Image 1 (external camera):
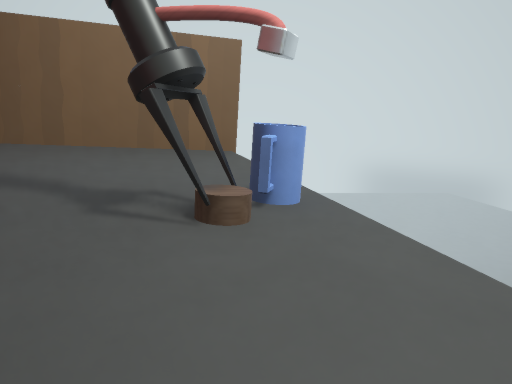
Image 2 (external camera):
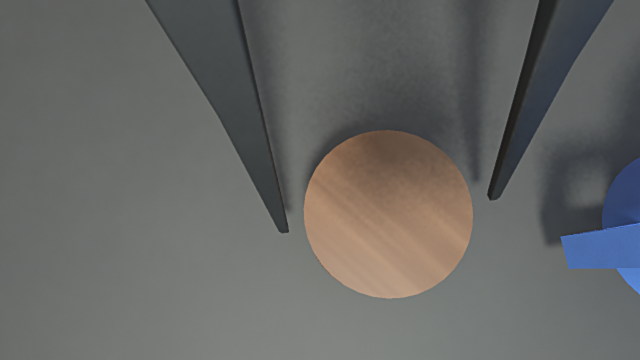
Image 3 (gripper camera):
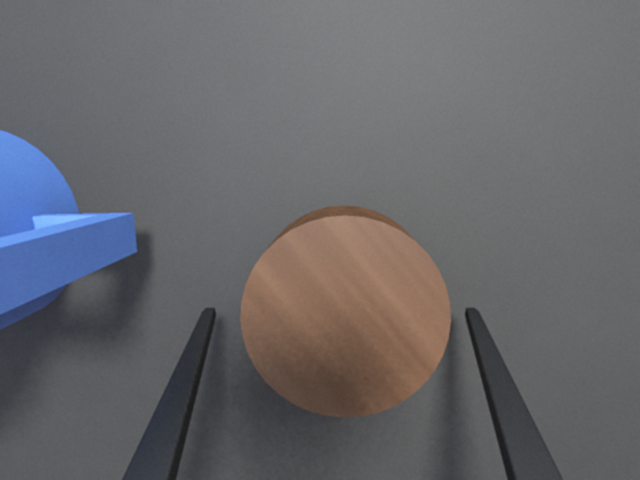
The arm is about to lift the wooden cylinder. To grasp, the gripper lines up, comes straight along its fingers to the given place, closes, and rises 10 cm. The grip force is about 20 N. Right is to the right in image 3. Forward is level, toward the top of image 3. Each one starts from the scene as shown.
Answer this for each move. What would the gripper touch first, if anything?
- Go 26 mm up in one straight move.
Nothing
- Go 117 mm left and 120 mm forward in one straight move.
The wooden cylinder
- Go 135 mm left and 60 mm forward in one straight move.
The wooden cylinder
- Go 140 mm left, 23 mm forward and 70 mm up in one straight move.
The wooden cylinder
